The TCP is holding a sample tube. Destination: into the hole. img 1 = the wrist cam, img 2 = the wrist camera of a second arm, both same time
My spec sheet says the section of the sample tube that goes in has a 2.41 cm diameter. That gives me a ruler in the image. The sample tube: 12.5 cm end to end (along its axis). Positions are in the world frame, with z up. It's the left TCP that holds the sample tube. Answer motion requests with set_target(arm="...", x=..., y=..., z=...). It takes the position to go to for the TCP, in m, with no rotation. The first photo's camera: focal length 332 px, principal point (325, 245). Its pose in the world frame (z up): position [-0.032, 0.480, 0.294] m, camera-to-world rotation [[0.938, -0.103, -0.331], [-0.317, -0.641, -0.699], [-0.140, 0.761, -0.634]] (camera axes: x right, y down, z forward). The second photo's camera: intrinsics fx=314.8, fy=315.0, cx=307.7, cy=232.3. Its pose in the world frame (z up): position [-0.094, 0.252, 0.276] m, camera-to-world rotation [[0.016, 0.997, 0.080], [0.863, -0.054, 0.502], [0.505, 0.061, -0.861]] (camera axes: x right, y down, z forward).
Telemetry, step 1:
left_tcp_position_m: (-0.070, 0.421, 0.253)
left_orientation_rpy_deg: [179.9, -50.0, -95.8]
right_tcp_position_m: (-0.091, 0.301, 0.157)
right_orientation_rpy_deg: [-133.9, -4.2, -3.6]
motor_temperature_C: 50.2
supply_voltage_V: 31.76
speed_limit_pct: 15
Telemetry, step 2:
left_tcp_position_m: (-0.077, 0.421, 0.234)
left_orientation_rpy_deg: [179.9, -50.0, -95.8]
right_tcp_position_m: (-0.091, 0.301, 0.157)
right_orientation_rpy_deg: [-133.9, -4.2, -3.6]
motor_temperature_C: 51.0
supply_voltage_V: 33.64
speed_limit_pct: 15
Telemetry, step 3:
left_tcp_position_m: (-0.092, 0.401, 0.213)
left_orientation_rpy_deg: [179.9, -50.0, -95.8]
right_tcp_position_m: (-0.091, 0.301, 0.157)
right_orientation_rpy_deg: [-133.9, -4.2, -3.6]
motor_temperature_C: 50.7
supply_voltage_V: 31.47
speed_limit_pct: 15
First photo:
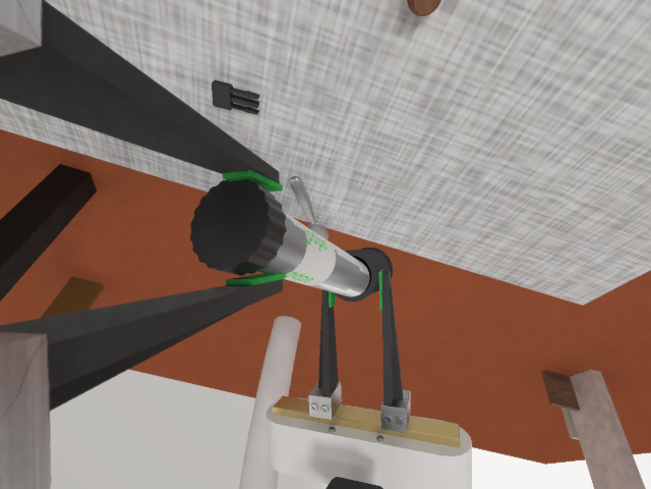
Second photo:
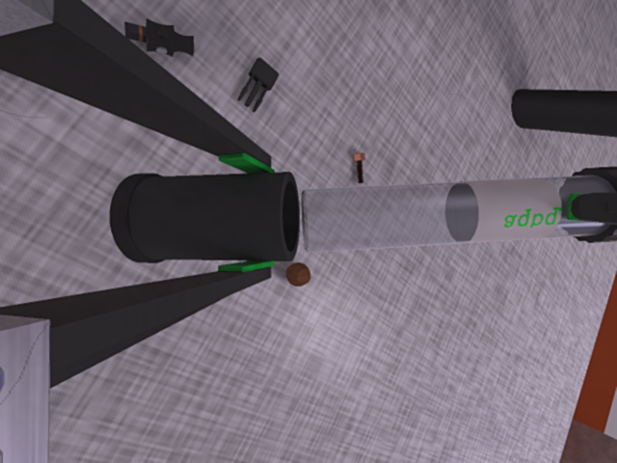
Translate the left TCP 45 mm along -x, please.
set_target(arm="left", x=-0.137, y=0.401, z=0.213)
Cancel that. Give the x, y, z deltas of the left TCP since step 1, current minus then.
(-0.022, -0.020, -0.040)
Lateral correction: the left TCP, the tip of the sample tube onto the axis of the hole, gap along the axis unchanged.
set_target(arm="left", x=-0.094, y=0.402, z=0.212)
